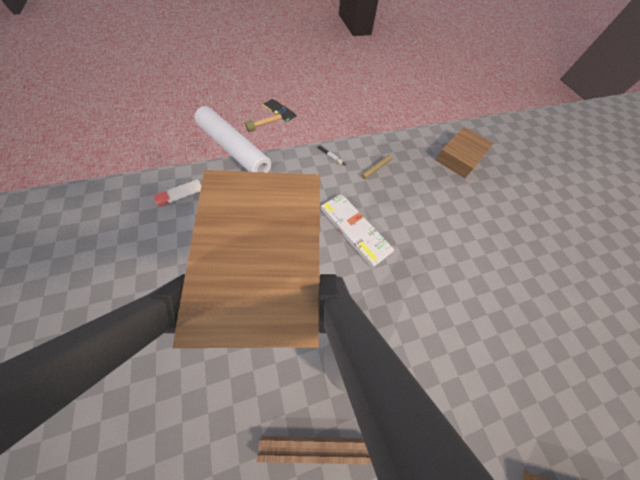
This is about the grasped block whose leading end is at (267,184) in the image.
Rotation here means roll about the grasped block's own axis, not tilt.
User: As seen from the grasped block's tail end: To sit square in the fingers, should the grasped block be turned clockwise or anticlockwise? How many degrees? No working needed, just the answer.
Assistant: Anticlockwise, 4 deg
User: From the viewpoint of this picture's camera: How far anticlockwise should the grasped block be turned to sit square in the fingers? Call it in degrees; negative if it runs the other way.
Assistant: 4
